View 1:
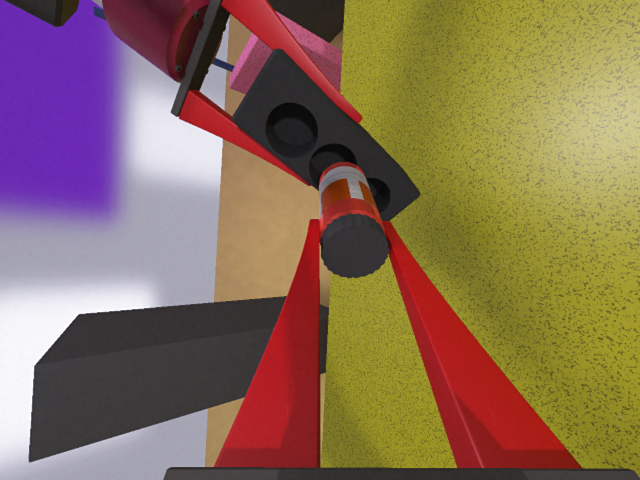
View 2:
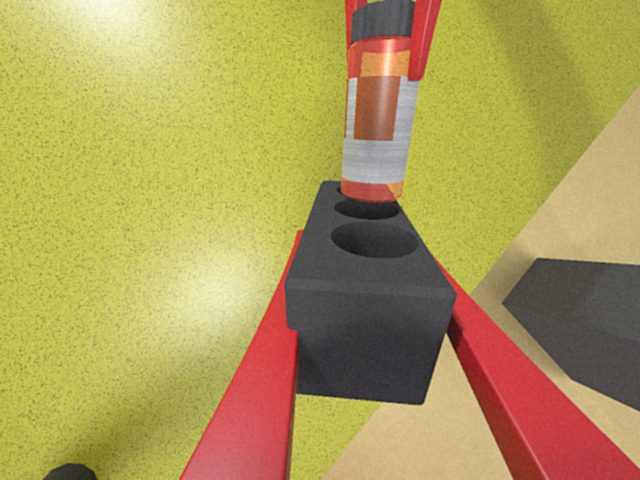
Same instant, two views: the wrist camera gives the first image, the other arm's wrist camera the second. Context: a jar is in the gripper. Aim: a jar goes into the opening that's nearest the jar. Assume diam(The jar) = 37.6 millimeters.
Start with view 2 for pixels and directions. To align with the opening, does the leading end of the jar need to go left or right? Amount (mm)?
left, 1.9 mm
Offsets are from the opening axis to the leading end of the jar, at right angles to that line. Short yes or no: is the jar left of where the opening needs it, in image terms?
No
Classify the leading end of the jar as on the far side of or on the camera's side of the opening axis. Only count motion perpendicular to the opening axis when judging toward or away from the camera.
far side
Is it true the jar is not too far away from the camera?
No
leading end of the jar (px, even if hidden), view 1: (342, 183)
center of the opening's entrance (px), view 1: (333, 168)
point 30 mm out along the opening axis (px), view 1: (334, 183)
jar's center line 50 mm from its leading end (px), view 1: (348, 215)
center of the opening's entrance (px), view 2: (366, 208)
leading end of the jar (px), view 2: (370, 194)
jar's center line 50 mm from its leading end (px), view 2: (379, 105)
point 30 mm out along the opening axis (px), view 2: (371, 155)
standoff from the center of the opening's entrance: 4.8 mm
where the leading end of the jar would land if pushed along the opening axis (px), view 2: (369, 202)
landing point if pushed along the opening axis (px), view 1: (341, 181)
